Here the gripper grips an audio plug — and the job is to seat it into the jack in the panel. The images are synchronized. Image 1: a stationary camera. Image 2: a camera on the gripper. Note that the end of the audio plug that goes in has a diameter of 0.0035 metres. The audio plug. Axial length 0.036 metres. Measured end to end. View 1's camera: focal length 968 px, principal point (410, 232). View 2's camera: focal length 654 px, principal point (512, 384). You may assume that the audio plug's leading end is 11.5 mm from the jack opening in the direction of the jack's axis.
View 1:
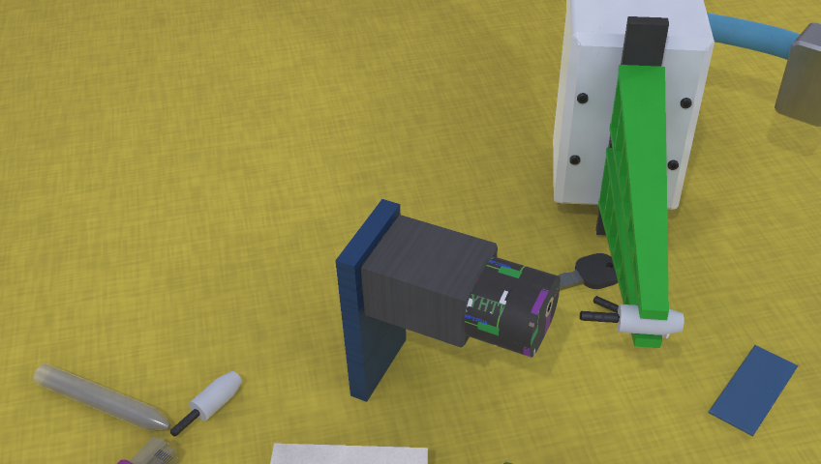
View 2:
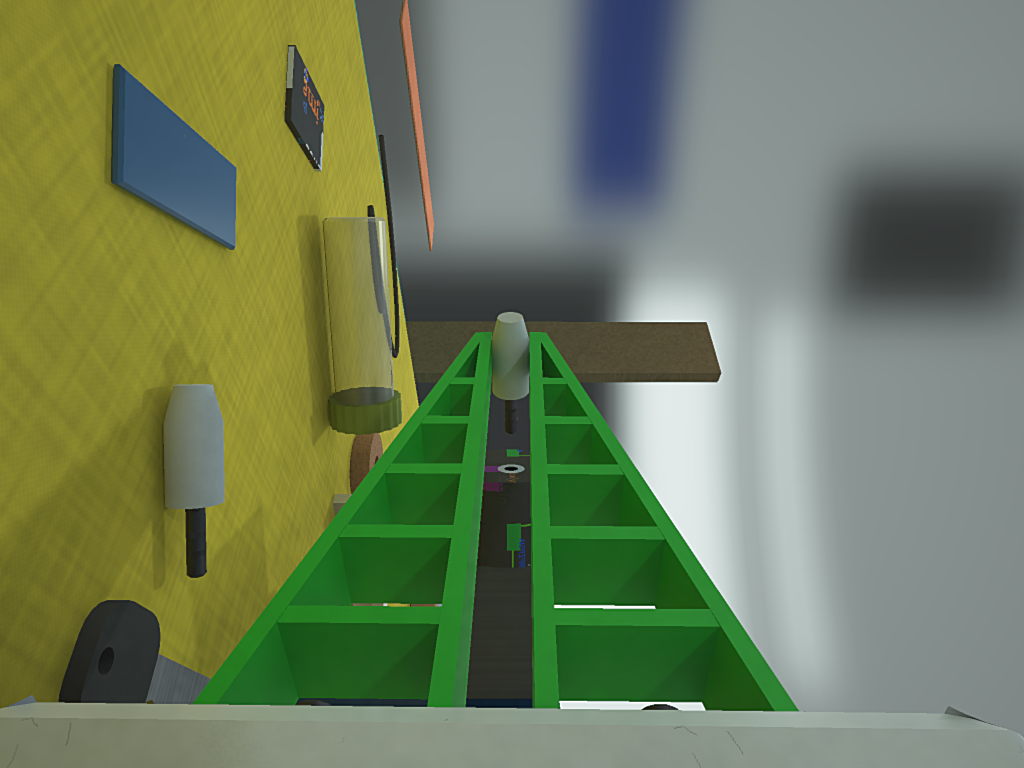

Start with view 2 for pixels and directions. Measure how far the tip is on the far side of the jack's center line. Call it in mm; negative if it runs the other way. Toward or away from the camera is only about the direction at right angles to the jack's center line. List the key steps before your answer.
View 2: tip at (511, 431), jack at (511, 468)
View 1: tip at (579, 315), jack at (549, 307)
Let g be the gap along the axis, d the offset away from view 2's camera, and s the offset to the right in view 2
s ≈ 0.0 mm
In view 2 it looks 10.7 mm out along the axis: 0.95 g + 0.32 d = 10.7
In view 1 it looks -0.4 mm across the axis (down is positive): 0.73 d - 0.68 s = -0.4
Solving: g = 11.4 mm, d = -0.5 mm
Answer: -0.5
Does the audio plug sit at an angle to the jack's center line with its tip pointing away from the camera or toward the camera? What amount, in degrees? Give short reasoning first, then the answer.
If it were straight, the audio plug would be seen about 75° from end-on
It's seen about 55° from end-on
Its back end leans 75 - 55 = 20° toward the camera, so its tip points away from the camera
Answer: Away, 20°
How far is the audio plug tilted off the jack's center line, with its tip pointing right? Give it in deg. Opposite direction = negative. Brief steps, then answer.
Tip at (511, 431)
30 mm back along its center line: (510, 339)
If it were straight, that would be at (511, 328)
The difference has a component of 1.0 px left
At about 3.65 px/mm, that's 1.0 / 3.65 = 0.3 mm
Its back end leans asin(0.3 / 30) = 1° that way, so its tip points right
Answer: +1
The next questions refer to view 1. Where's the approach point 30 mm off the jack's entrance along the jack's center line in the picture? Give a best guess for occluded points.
(629, 332)
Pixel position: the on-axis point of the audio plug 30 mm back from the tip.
(663, 321)
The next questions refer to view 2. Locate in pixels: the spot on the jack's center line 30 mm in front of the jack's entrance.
(511, 368)
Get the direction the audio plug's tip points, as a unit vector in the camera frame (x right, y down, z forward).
[0.01, 0.86, 0.51]
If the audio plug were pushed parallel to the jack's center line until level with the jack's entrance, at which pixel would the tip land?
(511, 469)
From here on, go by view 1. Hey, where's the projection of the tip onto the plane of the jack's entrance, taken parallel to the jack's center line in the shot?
(549, 306)
